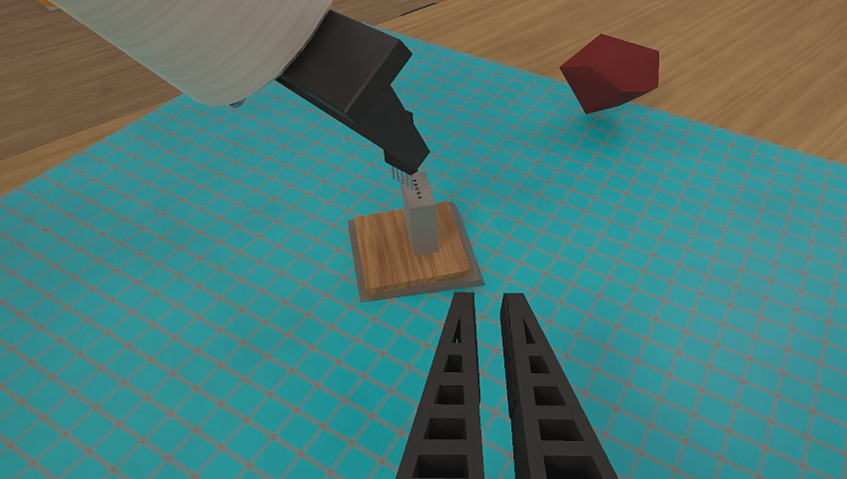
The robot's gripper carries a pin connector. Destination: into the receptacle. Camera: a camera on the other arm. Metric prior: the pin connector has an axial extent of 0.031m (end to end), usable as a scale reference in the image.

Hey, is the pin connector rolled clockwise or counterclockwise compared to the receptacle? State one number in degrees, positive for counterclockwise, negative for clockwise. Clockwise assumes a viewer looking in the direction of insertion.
33
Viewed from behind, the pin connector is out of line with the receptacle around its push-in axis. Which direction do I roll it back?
Clockwise
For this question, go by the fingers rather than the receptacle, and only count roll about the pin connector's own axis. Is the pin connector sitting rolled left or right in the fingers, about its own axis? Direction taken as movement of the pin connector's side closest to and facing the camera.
right
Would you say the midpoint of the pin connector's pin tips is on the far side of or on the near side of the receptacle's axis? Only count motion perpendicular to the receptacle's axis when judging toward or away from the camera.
near side
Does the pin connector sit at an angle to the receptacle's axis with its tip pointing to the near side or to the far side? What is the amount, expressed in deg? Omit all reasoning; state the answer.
near side, 5°
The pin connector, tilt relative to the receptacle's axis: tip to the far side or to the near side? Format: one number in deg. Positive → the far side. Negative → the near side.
-5
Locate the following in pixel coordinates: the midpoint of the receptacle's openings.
(417, 188)
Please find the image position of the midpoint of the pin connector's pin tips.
(403, 183)
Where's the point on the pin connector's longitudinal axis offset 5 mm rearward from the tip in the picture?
(401, 172)
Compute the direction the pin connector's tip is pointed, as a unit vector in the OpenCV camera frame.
[0.07, 0.78, 0.62]
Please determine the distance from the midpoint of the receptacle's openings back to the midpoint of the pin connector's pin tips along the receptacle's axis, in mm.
3.8 mm
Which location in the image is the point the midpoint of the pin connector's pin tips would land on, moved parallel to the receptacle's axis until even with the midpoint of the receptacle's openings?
(403, 191)
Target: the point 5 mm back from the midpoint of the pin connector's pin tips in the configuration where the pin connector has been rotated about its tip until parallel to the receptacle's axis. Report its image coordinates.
(401, 173)
